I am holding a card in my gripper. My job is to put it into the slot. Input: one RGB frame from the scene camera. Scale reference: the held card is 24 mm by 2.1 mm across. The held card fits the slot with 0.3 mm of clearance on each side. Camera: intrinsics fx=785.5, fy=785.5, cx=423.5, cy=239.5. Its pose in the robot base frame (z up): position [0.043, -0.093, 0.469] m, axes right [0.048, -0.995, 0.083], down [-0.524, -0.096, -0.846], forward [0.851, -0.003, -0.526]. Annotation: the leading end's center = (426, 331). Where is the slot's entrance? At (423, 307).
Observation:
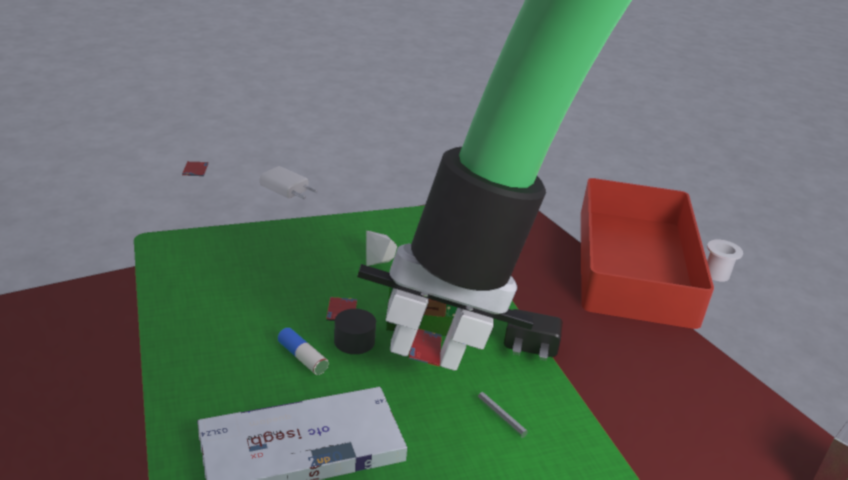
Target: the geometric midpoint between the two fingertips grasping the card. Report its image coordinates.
(423, 355)

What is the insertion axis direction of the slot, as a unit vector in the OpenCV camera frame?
[0.05, -0.52, 0.85]

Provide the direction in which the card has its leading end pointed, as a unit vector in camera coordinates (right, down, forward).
[0.05, -0.60, 0.80]

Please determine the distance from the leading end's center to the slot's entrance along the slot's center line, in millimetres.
28.6 mm

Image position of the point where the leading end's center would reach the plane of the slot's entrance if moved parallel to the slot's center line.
(428, 309)

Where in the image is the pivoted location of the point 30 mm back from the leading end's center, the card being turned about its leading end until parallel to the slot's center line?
(424, 356)

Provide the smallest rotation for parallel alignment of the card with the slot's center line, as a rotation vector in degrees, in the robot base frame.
[0, 6, 0]

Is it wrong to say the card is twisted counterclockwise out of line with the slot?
Yes

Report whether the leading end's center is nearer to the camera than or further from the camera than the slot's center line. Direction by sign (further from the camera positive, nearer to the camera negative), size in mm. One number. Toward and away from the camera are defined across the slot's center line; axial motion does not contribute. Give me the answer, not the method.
+1.5

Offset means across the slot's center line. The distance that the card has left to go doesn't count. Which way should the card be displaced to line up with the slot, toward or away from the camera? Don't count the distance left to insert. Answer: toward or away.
toward

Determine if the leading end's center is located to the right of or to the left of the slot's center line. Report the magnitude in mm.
Right, 4.0 mm

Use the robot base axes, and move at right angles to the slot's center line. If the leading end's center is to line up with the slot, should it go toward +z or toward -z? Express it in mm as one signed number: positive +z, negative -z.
+1.4

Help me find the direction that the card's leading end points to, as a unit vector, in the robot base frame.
[1.00, 0.00, 0.10]

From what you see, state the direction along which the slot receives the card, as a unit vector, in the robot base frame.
[1.00, 0.00, 0.00]

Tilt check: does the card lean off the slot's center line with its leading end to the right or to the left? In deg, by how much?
0.0°

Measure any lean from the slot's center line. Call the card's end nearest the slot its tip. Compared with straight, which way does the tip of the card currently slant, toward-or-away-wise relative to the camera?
Toward the camera

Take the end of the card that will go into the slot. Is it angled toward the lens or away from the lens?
Toward the lens
